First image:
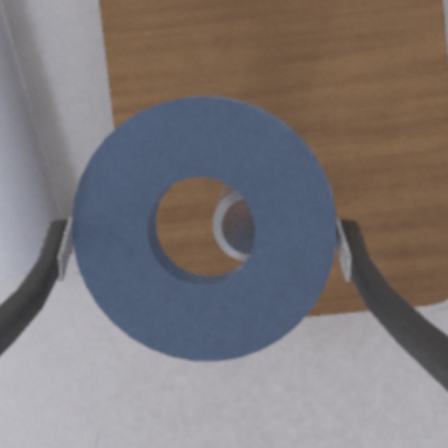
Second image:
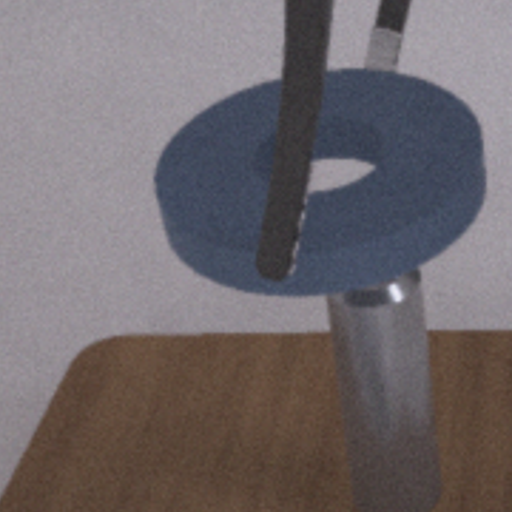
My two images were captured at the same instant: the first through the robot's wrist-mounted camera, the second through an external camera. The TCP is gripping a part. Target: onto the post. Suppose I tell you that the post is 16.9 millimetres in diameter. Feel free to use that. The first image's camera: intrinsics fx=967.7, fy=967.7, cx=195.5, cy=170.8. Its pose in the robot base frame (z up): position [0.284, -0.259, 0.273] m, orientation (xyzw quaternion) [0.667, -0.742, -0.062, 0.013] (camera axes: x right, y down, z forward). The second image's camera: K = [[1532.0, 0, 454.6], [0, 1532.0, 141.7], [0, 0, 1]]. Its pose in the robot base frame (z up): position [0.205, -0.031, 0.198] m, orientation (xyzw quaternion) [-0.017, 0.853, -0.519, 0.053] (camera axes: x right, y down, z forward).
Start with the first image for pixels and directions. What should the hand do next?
Tilt the part's back end 6° to the right, pivoting on its leading end. Move the part 8.6 mm to the right and 3.6 mm toward the bottom of the picture. Then push it straight on.
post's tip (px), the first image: (250, 226)
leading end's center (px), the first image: (207, 224)
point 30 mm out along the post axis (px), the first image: (249, 252)
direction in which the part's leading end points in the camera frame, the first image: [0.17, -0.11, 0.98]
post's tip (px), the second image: (371, 270)
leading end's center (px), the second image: (325, 195)
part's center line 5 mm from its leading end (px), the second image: (321, 170)
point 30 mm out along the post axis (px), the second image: (353, 114)
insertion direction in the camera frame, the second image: [0.07, 0.89, 0.46]
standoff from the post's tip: 19.5 mm
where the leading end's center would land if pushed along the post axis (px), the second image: (338, 296)
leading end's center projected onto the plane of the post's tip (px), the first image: (211, 210)
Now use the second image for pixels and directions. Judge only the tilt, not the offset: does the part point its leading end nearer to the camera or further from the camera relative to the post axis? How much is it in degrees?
6° further
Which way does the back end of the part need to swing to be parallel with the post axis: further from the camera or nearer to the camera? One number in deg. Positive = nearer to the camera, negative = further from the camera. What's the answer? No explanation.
-6
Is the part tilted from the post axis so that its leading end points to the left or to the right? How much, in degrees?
2° right
